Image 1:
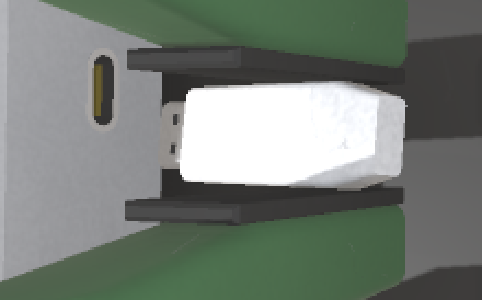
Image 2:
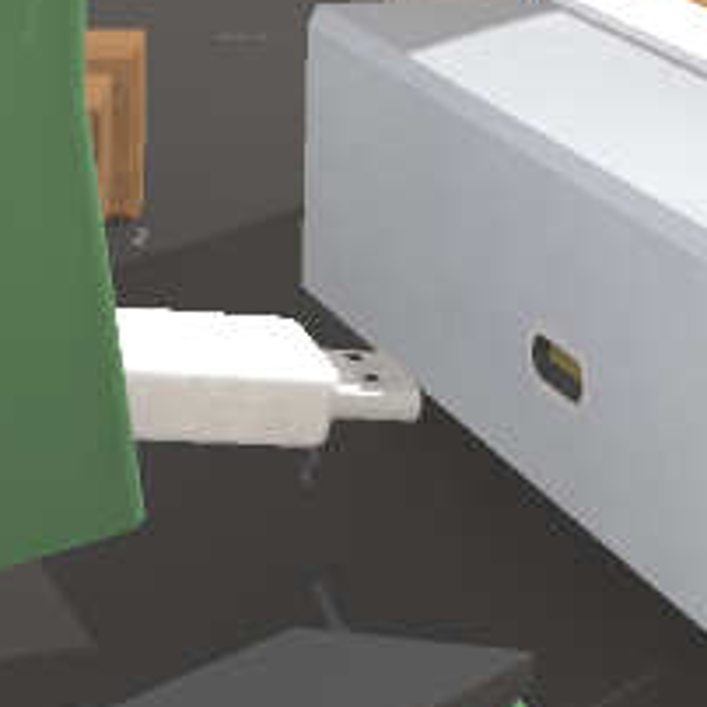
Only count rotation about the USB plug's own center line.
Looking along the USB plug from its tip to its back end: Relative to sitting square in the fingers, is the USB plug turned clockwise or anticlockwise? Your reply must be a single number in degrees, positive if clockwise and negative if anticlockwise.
-5.4

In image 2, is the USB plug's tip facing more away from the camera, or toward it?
away

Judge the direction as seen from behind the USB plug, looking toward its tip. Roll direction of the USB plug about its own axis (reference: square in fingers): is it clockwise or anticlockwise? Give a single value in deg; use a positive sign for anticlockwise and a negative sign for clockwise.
-5.4
